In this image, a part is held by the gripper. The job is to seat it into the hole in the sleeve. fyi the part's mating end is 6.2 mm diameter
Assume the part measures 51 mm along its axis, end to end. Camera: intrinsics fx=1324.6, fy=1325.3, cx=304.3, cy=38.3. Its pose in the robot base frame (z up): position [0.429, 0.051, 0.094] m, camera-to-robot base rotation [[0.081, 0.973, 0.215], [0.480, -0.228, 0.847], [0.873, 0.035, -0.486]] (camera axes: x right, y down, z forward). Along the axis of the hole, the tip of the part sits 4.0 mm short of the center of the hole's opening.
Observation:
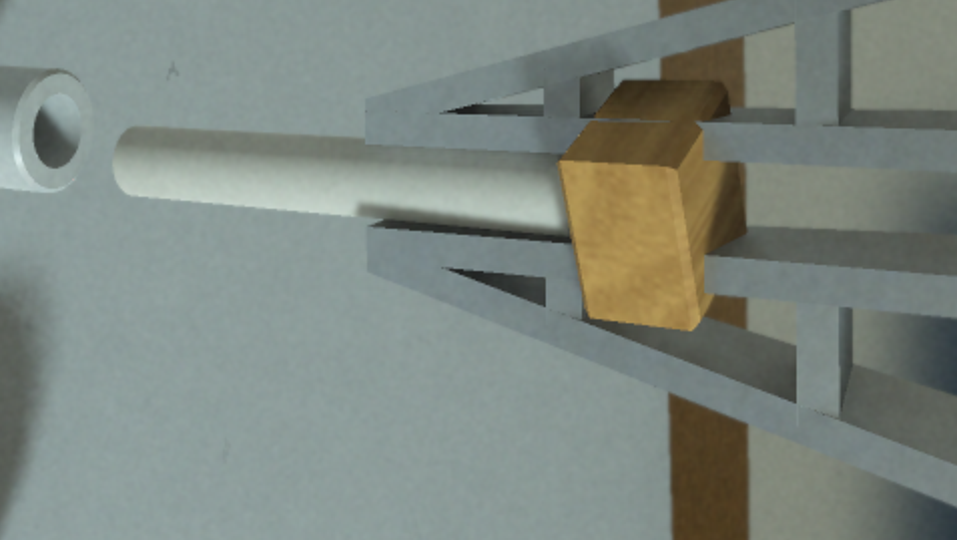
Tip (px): x=136, y=160
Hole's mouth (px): x=57, y=131
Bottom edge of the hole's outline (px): x=53, y=168
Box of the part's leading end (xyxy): [112, 125, 160, 195]
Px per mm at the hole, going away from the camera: 7.5
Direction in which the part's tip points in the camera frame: [-0.82, 0.00, 0.57]
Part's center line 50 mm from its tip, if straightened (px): x=713, y=216
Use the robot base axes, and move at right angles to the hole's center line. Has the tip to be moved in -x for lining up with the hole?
Yes
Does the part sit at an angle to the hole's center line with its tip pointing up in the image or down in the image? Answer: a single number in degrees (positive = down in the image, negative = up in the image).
1.1
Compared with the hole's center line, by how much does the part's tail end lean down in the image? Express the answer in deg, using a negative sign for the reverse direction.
-1.1
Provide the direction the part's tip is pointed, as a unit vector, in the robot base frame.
[0.05, 0.09, -0.99]
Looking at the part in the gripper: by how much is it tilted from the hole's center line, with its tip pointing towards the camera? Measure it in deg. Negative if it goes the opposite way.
-5.9
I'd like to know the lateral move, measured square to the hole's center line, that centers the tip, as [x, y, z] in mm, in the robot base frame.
[-4.0, -5.3, 0.0]
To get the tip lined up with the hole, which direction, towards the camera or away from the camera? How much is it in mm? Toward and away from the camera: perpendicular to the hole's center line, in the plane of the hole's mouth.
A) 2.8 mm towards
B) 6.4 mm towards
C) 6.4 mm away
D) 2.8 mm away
B
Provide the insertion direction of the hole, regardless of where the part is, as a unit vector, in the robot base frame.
[0.00, 0.00, -1.00]
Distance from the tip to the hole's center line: 6.7 mm
